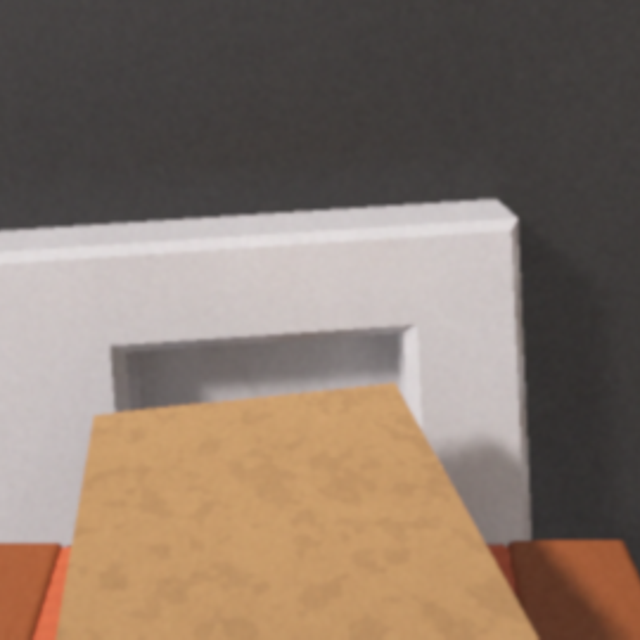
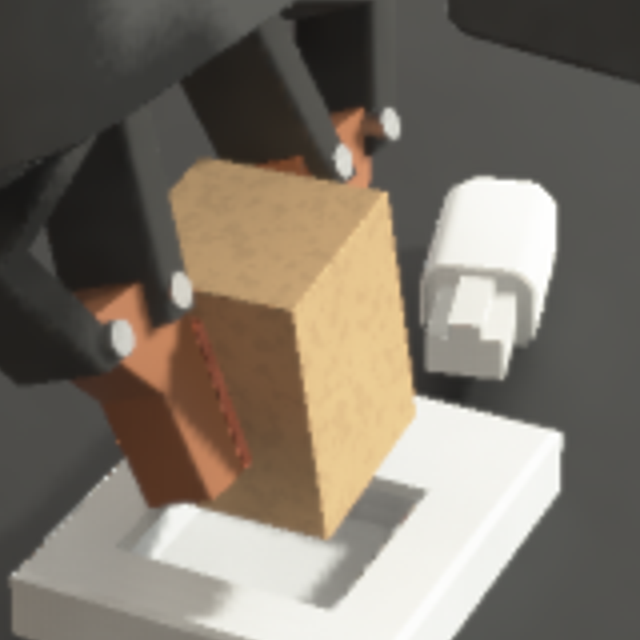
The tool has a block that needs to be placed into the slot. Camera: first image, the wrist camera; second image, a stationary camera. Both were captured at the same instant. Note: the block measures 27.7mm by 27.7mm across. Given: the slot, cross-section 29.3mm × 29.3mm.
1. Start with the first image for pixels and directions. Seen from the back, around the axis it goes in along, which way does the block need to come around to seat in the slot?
Counterclockwise

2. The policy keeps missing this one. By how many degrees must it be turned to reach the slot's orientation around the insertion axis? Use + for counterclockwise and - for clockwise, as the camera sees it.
2°

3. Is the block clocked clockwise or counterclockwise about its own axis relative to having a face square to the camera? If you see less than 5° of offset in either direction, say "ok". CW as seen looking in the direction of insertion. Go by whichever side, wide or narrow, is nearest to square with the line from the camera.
Clockwise

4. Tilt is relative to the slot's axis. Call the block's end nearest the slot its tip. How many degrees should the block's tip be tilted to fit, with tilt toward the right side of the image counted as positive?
9°

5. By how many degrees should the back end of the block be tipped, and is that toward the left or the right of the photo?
9°, toward the left.

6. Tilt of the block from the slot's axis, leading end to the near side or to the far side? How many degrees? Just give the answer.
Near side, 2°

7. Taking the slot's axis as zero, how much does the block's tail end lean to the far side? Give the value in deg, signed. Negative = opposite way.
+2

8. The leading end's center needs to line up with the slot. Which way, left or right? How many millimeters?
Right, 1.7 mm
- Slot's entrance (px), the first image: (273, 483)
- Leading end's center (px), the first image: (253, 537)
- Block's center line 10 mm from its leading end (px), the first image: (265, 617)
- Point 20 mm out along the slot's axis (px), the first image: (267, 620)
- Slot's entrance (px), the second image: (273, 518)
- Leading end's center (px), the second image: (279, 455)
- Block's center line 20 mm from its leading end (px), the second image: (260, 335)
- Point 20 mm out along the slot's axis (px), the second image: (272, 391)
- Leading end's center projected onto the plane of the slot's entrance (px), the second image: (279, 513)
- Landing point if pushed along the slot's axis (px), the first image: (257, 482)

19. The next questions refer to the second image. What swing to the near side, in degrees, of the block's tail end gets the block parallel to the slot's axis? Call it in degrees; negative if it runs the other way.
-6

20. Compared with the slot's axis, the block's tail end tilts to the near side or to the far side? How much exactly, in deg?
Near side, 6°
